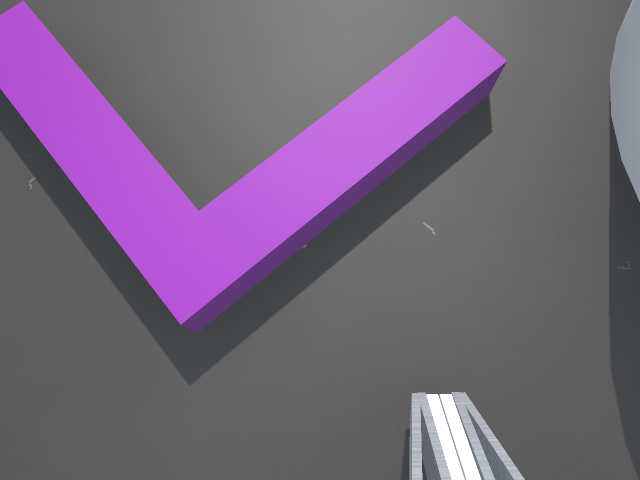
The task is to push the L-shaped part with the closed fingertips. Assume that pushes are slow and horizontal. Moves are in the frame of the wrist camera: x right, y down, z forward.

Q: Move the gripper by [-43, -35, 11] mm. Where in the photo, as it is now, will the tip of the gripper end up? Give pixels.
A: [221, 225]

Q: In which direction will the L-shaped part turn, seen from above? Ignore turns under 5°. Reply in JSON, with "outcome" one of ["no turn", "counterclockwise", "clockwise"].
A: {"outcome": "clockwise"}
